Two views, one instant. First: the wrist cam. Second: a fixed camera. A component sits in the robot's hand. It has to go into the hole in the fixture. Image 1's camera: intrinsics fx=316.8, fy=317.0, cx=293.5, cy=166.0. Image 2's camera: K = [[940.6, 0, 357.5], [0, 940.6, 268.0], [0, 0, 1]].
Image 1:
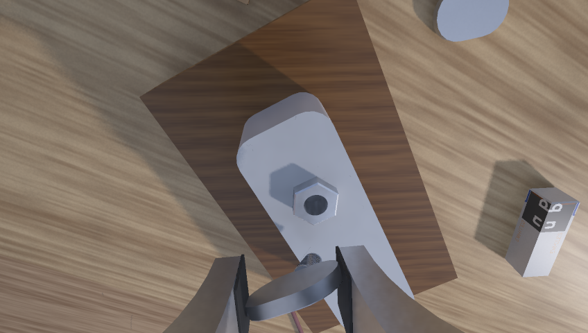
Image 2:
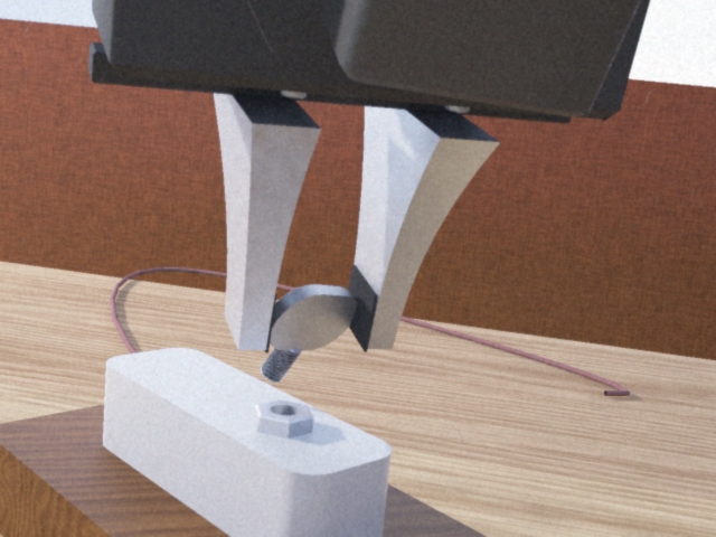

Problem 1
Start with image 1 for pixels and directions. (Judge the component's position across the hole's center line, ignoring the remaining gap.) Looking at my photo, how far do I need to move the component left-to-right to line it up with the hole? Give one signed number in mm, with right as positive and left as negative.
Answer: +3.7 mm

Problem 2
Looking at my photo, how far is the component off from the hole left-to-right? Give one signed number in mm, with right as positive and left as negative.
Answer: -3.7 mm

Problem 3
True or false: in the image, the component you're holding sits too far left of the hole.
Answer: True

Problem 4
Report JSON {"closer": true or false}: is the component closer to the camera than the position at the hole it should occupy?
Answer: {"closer": false}

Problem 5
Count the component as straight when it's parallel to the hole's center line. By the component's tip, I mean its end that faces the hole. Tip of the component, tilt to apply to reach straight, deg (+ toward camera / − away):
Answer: 26°

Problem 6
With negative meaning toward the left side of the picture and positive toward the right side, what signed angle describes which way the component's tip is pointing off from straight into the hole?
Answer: +18°

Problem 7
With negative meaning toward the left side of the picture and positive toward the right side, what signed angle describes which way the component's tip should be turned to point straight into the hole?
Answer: -18°
